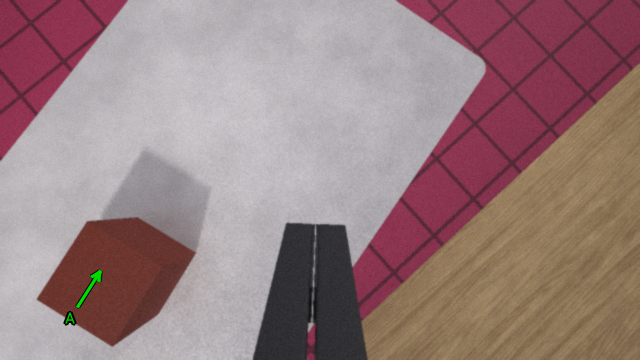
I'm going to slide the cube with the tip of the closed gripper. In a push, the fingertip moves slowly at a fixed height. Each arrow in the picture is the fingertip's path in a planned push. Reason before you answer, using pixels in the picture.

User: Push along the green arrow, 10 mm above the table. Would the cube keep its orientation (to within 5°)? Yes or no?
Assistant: Center of mass: [126, 273]
Path: [77, 306] to [99, 272]
Looking along the push, its line passes 27 mm left of the center of mass.
Pushing on the left turns it clockwise.
Answer: No
